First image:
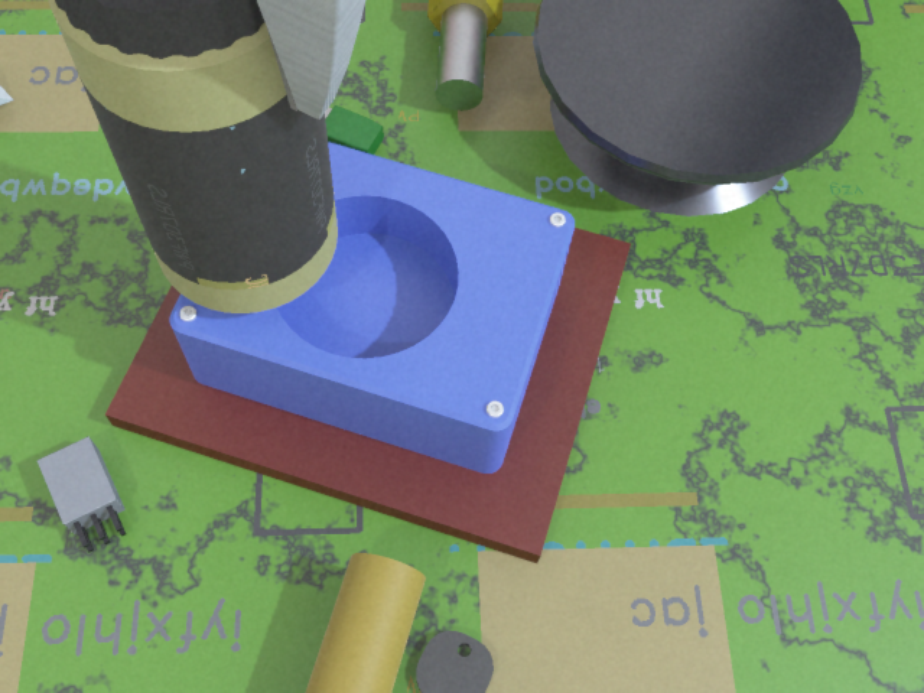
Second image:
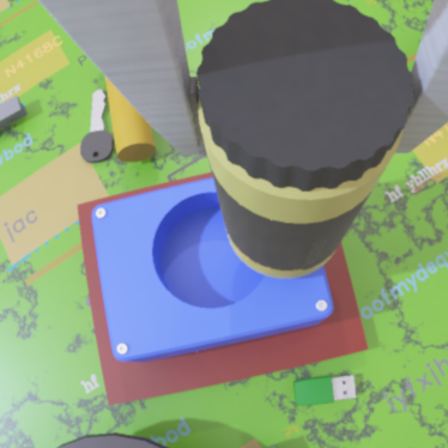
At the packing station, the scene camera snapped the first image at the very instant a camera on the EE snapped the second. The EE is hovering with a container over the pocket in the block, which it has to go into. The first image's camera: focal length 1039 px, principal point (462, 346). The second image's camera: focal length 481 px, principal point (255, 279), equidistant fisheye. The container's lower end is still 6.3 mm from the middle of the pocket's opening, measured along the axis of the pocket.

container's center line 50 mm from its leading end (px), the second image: (291, 179)
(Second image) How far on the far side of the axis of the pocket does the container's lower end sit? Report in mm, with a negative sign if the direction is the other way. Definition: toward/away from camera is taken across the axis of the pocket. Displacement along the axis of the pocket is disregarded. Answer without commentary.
7
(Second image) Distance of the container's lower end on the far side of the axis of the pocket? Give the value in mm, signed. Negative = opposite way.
7
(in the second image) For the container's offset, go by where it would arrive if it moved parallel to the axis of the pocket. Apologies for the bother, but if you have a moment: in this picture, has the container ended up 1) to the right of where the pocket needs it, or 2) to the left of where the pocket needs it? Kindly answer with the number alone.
1
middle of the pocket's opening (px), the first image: (365, 273)
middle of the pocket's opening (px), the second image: (211, 248)
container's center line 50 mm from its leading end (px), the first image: (219, 129)
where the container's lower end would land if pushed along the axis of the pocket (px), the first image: (250, 248)
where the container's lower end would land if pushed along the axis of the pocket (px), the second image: (283, 226)
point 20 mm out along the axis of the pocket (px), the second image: (206, 236)
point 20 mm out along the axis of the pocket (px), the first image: (362, 237)
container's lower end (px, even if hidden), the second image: (284, 222)
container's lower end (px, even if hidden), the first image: (247, 237)
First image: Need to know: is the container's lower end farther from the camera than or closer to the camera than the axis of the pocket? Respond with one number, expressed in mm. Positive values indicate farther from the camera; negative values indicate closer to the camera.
15
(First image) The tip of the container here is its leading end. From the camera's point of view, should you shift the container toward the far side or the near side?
The near side
